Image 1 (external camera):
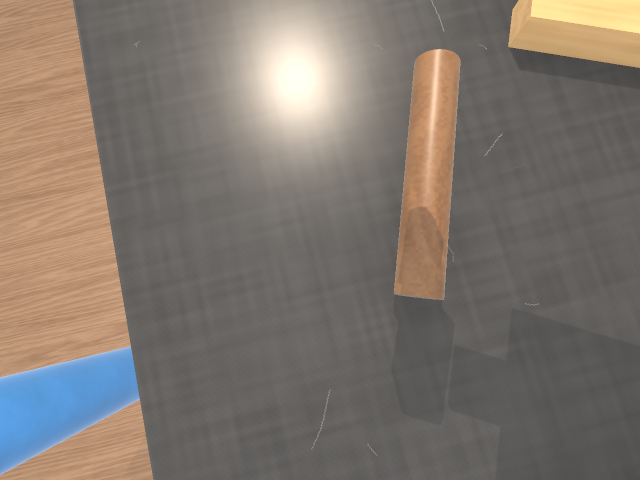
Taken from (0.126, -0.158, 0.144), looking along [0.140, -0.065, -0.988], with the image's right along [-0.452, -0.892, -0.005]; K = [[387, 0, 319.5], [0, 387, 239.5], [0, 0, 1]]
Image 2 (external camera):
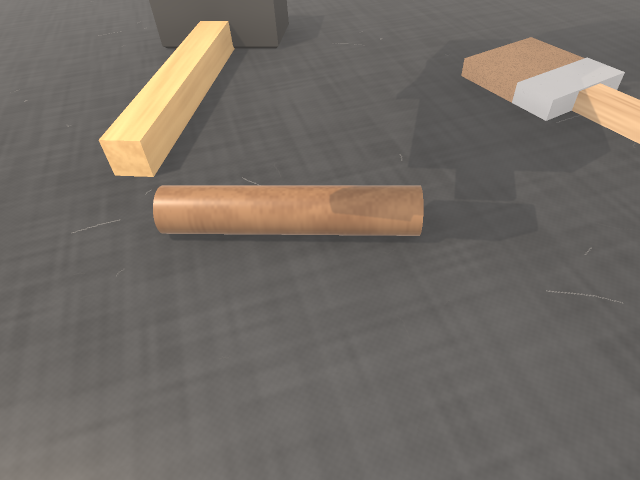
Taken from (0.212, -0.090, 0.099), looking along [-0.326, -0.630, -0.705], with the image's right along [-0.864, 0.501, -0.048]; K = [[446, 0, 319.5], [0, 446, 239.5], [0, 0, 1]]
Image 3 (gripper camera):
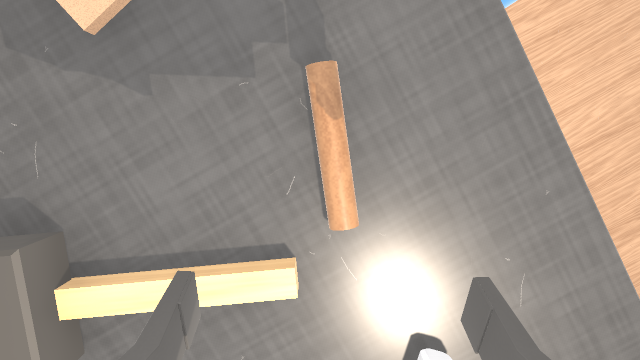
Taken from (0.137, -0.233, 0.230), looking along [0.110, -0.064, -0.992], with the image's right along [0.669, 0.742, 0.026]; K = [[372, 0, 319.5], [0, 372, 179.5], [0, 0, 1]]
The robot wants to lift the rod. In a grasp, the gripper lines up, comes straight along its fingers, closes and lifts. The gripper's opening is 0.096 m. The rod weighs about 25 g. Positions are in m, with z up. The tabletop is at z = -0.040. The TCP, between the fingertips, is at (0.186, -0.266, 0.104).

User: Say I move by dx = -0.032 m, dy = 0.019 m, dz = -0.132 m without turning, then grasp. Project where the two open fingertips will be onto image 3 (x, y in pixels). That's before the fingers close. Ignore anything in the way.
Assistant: (242, 162) and (380, 166)

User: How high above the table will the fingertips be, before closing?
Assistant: 0.012 m

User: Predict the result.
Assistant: It's held firmly, and lifts cleanly.

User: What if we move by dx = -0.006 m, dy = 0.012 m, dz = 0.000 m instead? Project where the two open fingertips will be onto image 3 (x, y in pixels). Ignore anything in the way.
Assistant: (212, 259) and (482, 265)

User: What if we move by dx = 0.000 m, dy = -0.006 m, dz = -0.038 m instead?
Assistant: (213, 266) and (422, 271)

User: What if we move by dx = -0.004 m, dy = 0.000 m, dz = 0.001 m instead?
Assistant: (188, 288) and (461, 293)

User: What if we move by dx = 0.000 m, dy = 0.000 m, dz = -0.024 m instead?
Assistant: (215, 269) and (443, 274)

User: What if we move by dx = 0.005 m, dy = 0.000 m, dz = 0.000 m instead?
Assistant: (208, 304) and (475, 309)

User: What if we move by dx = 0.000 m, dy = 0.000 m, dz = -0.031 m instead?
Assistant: (219, 263) and (437, 268)
